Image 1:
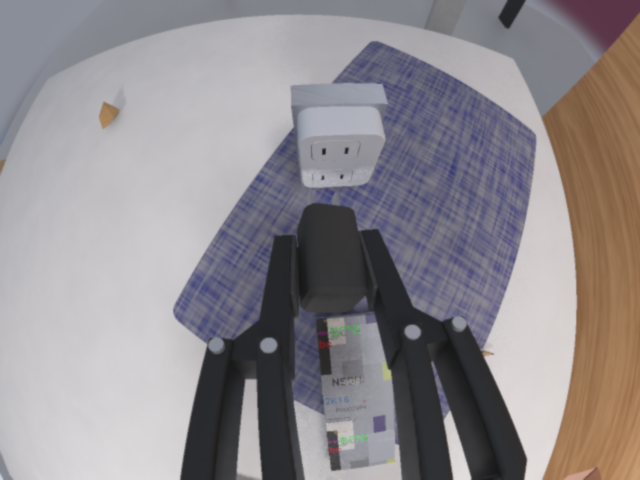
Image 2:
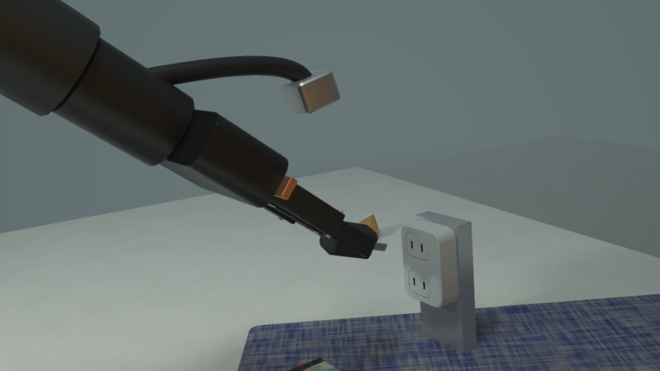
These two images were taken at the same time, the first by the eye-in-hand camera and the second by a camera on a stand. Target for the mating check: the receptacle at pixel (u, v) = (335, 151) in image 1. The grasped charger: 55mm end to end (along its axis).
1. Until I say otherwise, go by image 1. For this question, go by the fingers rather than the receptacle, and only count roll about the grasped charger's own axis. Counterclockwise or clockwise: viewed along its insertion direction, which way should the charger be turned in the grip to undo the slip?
It should be turned counterclockwise in the grip.
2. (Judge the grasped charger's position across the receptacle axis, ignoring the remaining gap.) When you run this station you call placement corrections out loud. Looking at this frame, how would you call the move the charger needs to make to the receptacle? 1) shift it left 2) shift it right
2
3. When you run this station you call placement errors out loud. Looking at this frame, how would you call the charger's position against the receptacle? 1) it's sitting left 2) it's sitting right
1
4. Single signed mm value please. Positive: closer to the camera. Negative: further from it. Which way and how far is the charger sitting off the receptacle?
8.2
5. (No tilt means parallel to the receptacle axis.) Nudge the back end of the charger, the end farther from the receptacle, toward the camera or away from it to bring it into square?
Away from it
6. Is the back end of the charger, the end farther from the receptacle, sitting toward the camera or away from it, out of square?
Toward the camera
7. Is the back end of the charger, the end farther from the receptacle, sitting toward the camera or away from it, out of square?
Toward the camera
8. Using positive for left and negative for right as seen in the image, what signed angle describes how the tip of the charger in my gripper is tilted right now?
1.8°
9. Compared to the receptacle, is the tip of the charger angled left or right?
Left.
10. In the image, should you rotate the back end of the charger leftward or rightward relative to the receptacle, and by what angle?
Leftward, 1.8°
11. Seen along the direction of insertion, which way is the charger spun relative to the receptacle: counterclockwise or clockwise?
It's spun clockwise.
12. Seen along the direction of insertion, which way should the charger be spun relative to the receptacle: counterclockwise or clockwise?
It should be spun counterclockwise.
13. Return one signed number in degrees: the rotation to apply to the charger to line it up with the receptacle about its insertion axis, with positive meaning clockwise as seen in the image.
-16.1
